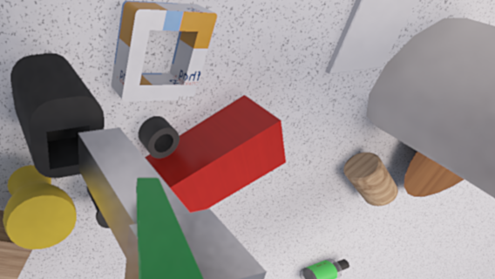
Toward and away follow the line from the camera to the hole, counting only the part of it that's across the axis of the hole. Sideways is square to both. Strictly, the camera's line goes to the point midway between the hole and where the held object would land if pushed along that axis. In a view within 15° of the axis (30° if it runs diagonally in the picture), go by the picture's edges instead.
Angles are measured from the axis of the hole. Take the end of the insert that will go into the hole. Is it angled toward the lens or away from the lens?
Away from the lens
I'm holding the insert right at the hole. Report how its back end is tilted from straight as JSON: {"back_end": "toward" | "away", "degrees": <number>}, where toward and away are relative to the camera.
{"back_end": "toward", "degrees": 2}
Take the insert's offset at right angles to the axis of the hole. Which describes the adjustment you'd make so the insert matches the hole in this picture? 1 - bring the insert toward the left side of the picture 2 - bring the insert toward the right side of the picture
1
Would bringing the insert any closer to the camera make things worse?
Yes
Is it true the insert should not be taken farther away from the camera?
No
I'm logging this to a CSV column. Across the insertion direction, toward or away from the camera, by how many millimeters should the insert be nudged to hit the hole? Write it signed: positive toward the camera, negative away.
-3.3
